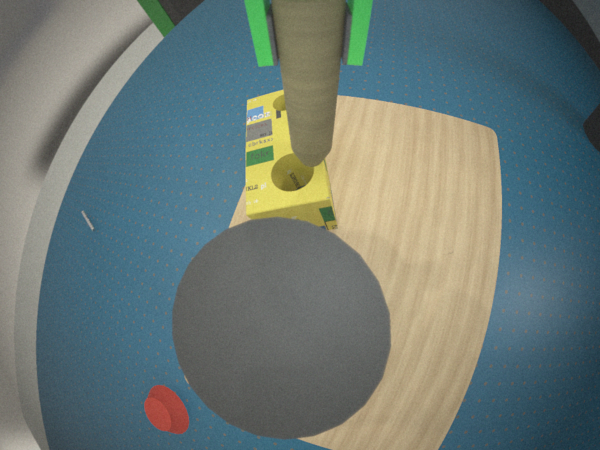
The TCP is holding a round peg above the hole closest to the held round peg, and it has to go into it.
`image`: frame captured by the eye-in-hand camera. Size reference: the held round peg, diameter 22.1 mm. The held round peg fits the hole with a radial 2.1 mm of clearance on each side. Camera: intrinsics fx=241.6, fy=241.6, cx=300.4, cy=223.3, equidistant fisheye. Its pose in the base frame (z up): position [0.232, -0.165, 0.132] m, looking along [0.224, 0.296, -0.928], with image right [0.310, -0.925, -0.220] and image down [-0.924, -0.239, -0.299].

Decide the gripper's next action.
Tilt the round peg's top 10° to the left and 4° further from the camera, pivoting on its tip. Shift the round peg 13.9 mm to the left and 2.4 mm nearer to the camera. Then push it straight in.
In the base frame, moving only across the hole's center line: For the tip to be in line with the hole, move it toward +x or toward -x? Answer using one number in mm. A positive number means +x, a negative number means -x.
-10.4
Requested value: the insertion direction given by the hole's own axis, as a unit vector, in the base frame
[0.00, 0.00, -1.00]
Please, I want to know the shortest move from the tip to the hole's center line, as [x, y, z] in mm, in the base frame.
[-10.4, 9.5, 0.0]
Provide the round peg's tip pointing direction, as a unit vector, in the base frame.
[-0.05, 0.17, -0.98]
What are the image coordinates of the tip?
x=311, y=157
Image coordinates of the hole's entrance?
x=292, y=171
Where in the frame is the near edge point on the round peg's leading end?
x=315, y=166
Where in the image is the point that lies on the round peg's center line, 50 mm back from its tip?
x=310, y=93
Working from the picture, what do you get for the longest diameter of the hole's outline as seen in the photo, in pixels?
44 px
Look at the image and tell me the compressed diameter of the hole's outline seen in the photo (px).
37 px
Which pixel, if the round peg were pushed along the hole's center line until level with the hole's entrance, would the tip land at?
x=312, y=159
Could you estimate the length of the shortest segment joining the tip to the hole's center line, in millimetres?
14.1 mm
